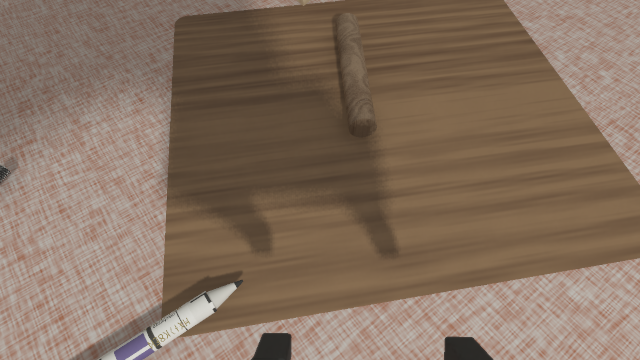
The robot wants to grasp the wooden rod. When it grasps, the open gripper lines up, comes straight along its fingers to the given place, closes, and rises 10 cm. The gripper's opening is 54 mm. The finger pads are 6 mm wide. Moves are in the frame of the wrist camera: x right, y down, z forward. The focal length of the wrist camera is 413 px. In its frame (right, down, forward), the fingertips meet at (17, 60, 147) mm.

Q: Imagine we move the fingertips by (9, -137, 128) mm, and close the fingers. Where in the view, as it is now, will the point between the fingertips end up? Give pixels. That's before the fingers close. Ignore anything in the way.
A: (359, 63)

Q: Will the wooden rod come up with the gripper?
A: No
